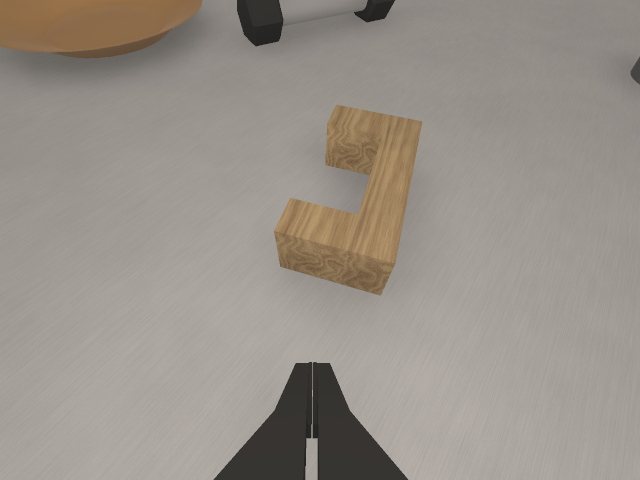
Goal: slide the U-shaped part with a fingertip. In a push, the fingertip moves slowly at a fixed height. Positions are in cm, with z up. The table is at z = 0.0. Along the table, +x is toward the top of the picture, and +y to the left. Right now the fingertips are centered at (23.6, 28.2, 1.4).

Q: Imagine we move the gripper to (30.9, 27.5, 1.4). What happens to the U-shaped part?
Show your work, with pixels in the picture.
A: The push goes from (312, 368) to (329, 216).
In the picture, it goes mostly up.
The center of mass is at (366, 191).
The push's line passes left of the center of mass.
Pushing up, left of the center of mass, turns it clockwise.
Answer: It slides, and turns clockwise by about 10° (seen from above).

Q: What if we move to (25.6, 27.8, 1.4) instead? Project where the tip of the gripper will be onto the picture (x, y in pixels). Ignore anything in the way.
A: (323, 316)

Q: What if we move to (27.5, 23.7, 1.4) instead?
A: (414, 276)

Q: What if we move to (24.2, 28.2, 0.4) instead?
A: (312, 358)
